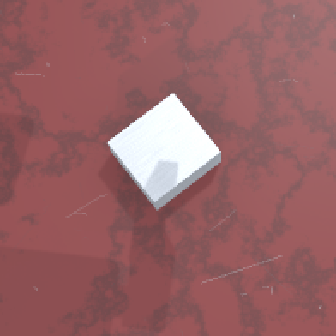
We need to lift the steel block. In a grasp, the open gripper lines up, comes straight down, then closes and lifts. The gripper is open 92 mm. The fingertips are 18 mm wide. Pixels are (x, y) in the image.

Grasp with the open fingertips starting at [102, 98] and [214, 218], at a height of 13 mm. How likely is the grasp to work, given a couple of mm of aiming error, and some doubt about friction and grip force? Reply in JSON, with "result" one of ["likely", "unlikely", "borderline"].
{"result": "likely"}
